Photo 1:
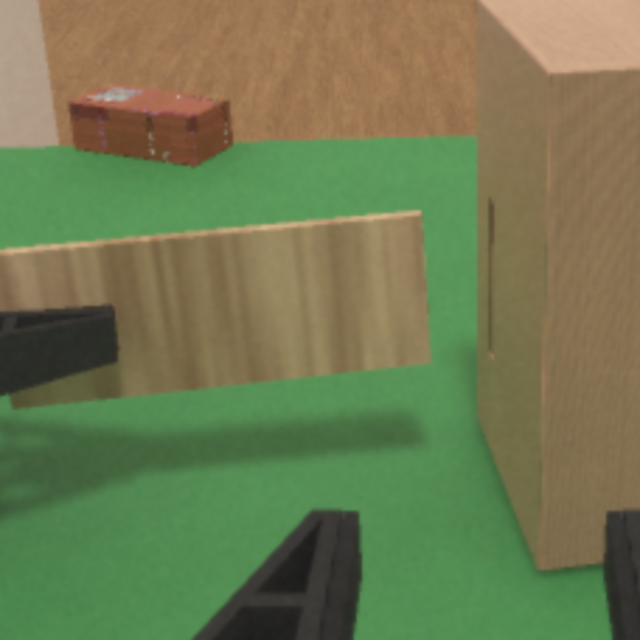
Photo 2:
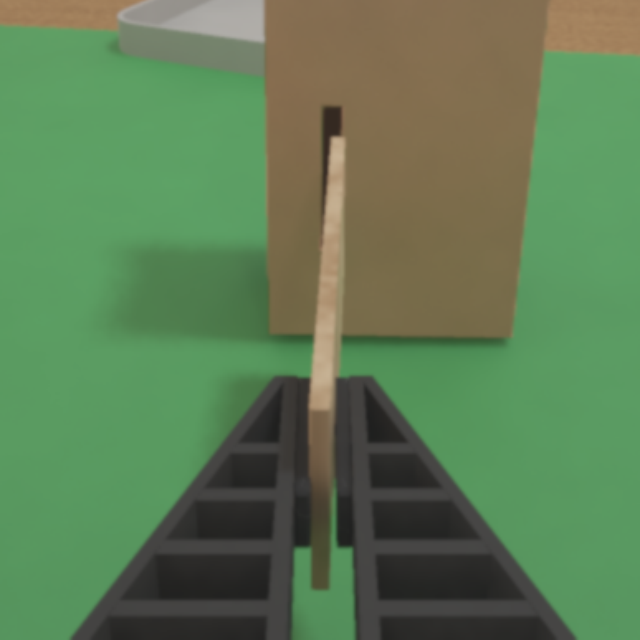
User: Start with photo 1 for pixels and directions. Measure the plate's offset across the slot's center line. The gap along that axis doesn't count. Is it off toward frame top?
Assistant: No
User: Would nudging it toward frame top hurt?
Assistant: No
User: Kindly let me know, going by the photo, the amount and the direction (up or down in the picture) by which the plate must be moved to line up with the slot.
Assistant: Up, 0.8 mm
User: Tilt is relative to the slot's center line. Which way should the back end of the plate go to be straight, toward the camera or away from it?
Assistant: Toward the camera, by 2.6°.
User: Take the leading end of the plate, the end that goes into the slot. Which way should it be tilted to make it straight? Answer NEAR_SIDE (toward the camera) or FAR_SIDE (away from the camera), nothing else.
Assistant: FAR_SIDE
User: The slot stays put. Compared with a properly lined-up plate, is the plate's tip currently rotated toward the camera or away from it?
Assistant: The tip is rotated 2.6° toward the camera.
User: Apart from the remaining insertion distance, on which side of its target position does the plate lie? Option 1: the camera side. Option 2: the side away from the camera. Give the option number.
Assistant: 1
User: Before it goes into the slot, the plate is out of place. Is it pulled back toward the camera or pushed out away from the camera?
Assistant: Pulled back
